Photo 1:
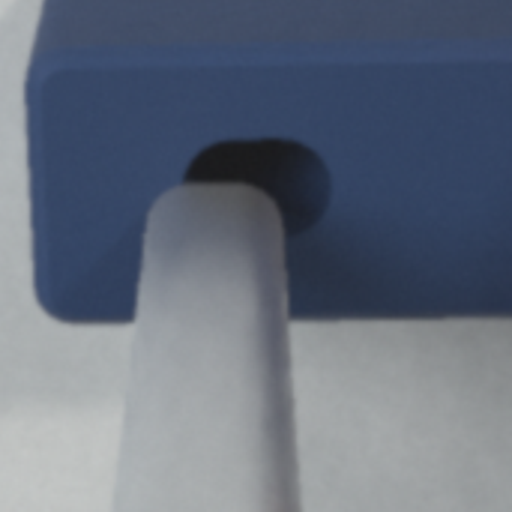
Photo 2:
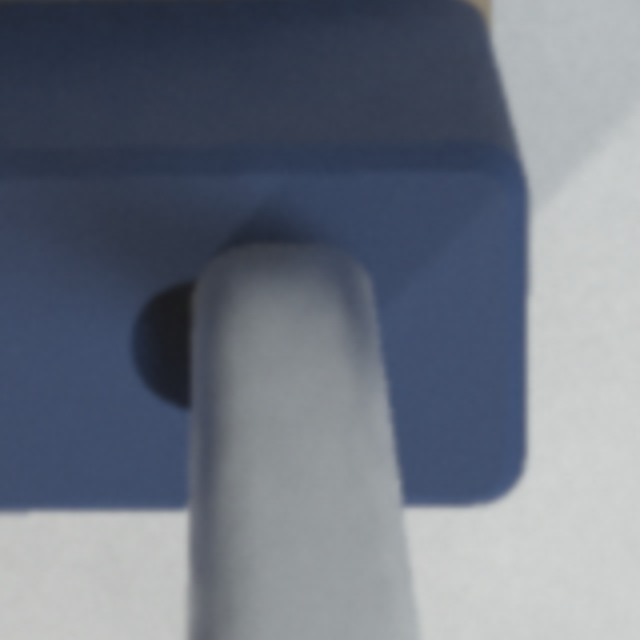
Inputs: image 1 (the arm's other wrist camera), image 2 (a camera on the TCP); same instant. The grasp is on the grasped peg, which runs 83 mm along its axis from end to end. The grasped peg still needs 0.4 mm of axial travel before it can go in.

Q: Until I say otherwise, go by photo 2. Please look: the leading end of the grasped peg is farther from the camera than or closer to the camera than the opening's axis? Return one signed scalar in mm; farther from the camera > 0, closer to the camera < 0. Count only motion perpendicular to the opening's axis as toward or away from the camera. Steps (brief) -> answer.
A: Photo 2: tip at (283, 301), opening at (228, 346)
Photo 1: tip at (214, 227), opening at (256, 189)
Let g be the gap along the axis, d the offset away from photo 2's camera, and s the offset to the right in photo 2
s ≈ 2.9 mm
In photo 2 it looks -2.7 mm out along the axis: 0.41 g + 0.91 d - 0.02 s = -2.7
In photo 1 it looks 2.4 mm out along the axis: 0.39 g - 0.91 d - 0.16 s = 2.4
Solving: g = 0.3 mm, d = -3.0 mm
Final answer: -3.0

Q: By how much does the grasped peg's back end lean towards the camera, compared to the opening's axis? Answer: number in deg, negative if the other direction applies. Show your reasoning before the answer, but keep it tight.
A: Tip at (283, 301)
30 mm back along its center line: (300, 596)
If it were straight, that would be at (278, 573)
The difference has a component of 22.6 px farther from the camera
At about 20.41 px/mm, that's 22.6 / 20.41 = 1.1 mm
Its back end leans asin(1.1 / 30) = 2° that way, so its tip points closer to the camera
Final answer: -2

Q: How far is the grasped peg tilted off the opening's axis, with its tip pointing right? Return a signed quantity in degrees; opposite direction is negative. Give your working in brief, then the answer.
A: Tip at (283, 301)
30 mm back along its center line: (300, 596)
If it were straight, that would be at (278, 573)
The difference has a component of 23.8 px right
At about 22.92 px/mm, that's 23.8 / 22.92 = 1.0 mm
Its back end leans asin(1.0 / 30) = 2° that way, so its tip points left
Final answer: -2
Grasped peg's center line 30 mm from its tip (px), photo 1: (209, 420)
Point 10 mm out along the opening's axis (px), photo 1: (263, 246)
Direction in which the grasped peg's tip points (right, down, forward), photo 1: [0.05, -0.28, 0.96]
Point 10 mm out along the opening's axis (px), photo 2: (222, 425)
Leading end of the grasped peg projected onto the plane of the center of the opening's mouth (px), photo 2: (283, 298)
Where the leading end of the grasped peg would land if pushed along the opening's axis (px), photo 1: (214, 225)
